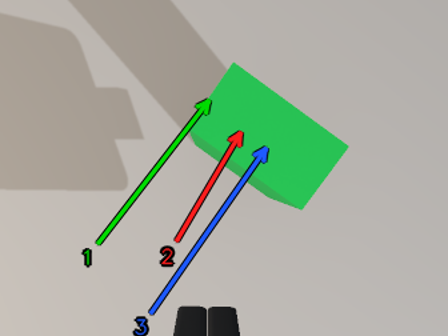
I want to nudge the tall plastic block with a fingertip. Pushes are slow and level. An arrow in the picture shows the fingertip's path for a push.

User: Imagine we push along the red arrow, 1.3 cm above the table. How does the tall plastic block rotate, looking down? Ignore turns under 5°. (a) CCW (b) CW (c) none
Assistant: b
